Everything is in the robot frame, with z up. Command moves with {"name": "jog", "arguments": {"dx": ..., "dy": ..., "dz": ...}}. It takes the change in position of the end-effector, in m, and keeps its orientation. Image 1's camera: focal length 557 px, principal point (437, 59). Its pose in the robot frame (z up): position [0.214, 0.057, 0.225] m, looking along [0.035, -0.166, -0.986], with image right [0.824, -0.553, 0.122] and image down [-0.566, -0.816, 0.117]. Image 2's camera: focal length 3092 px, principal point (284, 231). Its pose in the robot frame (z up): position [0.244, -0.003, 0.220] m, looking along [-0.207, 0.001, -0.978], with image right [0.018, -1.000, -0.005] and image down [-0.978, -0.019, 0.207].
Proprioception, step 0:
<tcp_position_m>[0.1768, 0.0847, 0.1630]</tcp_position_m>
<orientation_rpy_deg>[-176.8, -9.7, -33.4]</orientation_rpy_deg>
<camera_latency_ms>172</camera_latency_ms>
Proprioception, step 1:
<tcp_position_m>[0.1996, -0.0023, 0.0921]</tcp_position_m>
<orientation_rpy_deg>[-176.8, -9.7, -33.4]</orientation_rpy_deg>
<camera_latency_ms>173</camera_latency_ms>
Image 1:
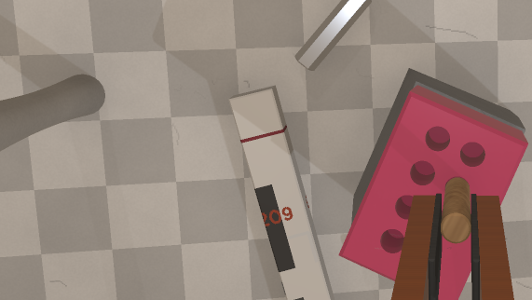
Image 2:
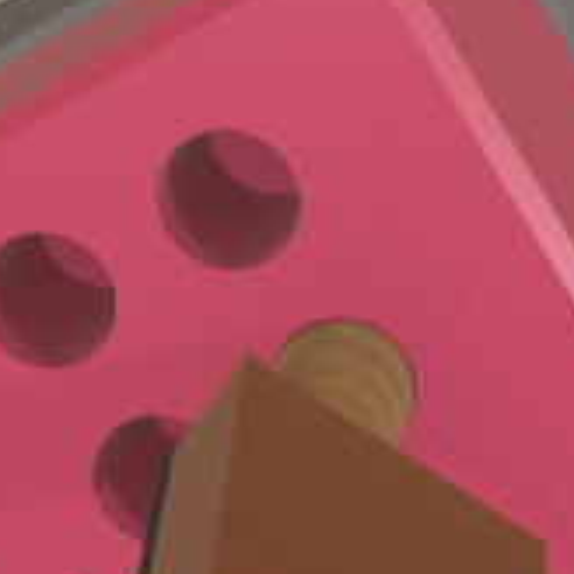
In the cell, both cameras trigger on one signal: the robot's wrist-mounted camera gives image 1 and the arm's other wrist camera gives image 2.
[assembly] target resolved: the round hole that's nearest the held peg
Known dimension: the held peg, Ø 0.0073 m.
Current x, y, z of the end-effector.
[0.1996, -0.0023, 0.0921]
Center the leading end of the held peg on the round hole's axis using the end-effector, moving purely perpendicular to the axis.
{"name": "jog", "arguments": {"dx": -0.0001, "dy": 0.0001, "dz": 0.0000}}
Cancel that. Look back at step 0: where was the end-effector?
[0.1768, 0.0847, 0.1630]
